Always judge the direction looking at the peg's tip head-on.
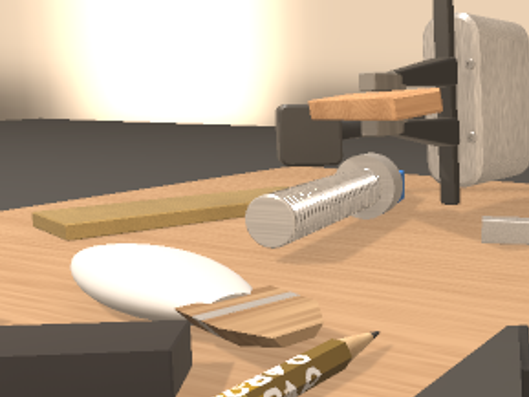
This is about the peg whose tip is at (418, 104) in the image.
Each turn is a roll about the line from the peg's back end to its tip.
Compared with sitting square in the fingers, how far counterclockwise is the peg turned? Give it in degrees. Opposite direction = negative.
7.3

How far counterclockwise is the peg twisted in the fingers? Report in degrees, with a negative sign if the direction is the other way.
7.3
